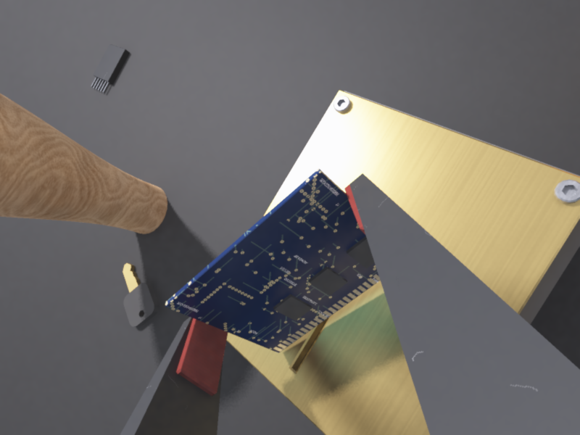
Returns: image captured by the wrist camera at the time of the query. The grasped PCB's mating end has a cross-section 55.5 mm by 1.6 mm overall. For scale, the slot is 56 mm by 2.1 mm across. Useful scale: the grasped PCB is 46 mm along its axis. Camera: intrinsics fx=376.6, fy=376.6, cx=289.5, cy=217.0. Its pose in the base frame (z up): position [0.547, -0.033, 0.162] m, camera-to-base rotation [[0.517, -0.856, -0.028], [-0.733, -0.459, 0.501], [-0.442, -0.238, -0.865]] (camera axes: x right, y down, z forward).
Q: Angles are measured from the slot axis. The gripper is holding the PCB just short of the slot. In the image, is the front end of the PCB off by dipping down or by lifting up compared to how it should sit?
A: down
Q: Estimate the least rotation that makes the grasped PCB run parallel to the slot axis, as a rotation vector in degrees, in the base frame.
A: [24, -6, 0]
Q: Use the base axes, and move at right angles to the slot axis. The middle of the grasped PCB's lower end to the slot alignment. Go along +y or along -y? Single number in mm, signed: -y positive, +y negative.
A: -4
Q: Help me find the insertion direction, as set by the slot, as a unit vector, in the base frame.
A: [0.00, 0.00, -1.00]
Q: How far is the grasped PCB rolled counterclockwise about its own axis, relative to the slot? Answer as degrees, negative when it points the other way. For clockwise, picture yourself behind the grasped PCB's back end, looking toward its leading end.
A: -24
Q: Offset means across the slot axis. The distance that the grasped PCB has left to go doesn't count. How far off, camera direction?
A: 3 mm too close to the camera.
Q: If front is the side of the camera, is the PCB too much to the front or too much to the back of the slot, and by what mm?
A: Too much to the front, 3 mm.
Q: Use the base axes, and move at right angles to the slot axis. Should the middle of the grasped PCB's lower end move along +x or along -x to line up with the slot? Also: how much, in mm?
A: 0 mm
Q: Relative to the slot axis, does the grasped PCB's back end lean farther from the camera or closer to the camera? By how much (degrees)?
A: farther, 19 deg
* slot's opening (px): x=336, y=299
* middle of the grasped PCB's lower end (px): x=340, y=306
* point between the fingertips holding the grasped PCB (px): x=280, y=266
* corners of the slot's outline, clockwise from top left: x=376, y=227, x=381, y=230, x=295, y=370, x=291, y=366
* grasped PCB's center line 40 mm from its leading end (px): x=253, y=253
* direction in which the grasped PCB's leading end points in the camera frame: [0.65, 0.48, 0.59]
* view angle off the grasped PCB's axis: 40 deg
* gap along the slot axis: 4 mm
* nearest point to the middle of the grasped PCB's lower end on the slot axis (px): x=331, y=298
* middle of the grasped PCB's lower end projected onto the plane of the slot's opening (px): x=344, y=306
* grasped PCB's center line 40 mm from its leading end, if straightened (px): x=284, y=300
